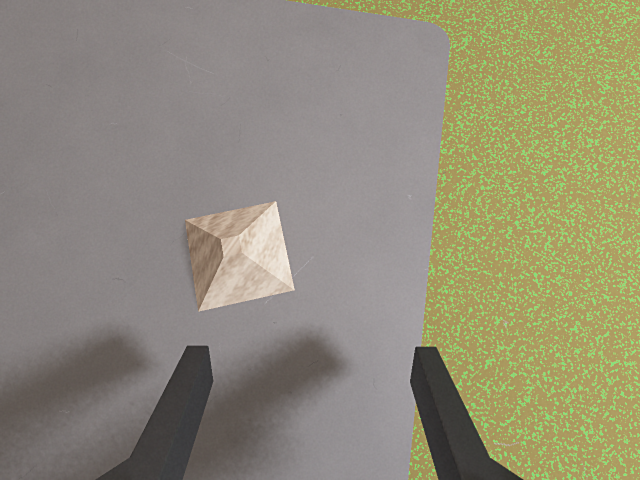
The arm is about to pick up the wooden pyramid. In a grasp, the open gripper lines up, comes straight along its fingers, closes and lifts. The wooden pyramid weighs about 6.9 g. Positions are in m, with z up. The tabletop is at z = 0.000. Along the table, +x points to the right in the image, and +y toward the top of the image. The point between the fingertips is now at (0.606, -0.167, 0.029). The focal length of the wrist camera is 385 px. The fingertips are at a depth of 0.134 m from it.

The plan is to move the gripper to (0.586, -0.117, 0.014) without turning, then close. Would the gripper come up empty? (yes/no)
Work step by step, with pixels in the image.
Open fingertips: (182, 234) and (350, 235)
Their height above the table: 0.014 m
Way in: clear.
The fingers overlap it by 0.008 m from their tips.
They meet a corner or a slope.
That's too steep for friction to hold.
Answer: yes
